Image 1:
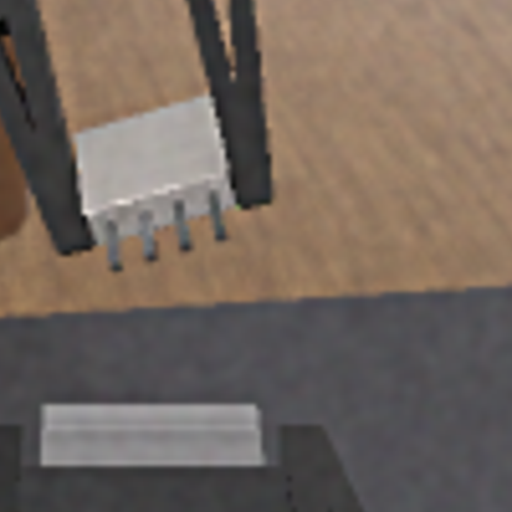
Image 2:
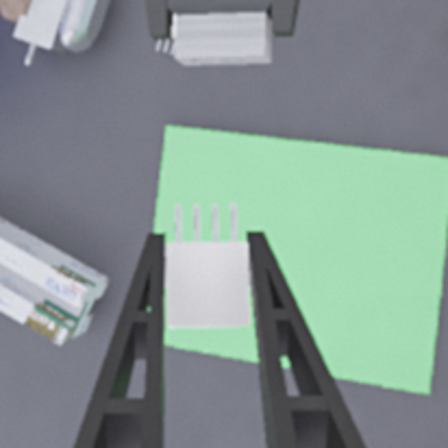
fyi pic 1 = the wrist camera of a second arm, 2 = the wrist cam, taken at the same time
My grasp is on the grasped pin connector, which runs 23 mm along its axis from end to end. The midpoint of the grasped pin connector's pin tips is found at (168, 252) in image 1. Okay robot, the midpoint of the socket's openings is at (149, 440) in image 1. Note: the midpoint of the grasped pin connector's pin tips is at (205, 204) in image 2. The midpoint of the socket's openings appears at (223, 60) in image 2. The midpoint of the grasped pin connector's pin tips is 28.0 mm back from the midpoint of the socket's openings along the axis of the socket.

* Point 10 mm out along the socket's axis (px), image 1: (147, 370)
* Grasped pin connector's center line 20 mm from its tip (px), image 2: (207, 312)
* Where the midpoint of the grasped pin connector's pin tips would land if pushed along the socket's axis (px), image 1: (178, 429)
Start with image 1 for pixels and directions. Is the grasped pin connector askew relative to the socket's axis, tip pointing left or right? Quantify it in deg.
Right, 4°
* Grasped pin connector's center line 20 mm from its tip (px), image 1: (150, 142)
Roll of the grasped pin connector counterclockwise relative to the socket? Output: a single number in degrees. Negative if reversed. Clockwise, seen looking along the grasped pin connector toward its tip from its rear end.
-17
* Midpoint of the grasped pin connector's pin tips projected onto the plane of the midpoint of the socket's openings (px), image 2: (209, 59)
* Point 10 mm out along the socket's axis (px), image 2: (221, 111)
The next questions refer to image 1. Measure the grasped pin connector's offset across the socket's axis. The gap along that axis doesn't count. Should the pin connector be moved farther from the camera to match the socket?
Yes
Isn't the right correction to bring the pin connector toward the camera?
No
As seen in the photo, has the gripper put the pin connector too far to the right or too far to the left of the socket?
It has put it too far to the right.
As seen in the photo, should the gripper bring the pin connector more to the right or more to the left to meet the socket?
It should bring it more to the left.
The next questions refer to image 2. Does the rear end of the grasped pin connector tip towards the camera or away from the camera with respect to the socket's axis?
Towards
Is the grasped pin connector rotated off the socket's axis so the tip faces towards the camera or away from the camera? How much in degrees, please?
Away, 4°
